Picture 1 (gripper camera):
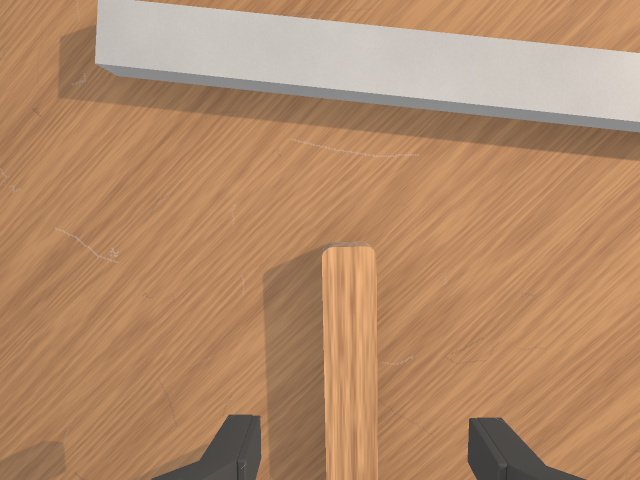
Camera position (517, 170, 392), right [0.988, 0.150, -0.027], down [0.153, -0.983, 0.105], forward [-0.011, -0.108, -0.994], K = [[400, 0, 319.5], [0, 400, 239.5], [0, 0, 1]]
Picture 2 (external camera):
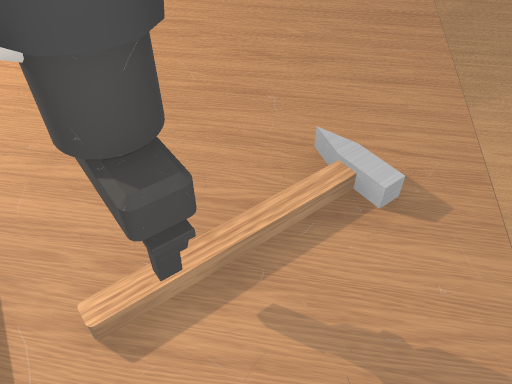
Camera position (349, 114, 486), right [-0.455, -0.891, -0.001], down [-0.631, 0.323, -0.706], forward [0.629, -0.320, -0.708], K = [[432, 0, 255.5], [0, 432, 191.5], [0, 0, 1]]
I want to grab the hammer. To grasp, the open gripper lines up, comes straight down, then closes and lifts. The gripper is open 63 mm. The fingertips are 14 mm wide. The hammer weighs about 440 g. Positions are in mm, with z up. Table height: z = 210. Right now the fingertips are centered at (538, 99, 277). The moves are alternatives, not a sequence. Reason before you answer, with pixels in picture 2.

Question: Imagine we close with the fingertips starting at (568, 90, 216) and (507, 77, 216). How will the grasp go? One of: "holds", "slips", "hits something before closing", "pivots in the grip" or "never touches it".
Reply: Open fingertips: (155, 249) and (201, 305)
Their height above the table: 6 mm
Way in: clear.
The fingers overlap it by 12 mm from their tips.
Width at the pads: 22 mm
Once gripped, the pads press on it head-on.
Weight: about 440 g
Center of mass: (343, 176), 170 mm horizontally from the middle of where it's gripped
That's more twist than the pads can resist.
Answer: pivots in the grip

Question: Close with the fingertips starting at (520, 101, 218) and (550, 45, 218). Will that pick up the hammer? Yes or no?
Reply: Open fingertips: (161, 303) and (217, 244)
Their height above the table: 8 mm
Way in: a finger hits the hammer at (225, 238).
Answer: No
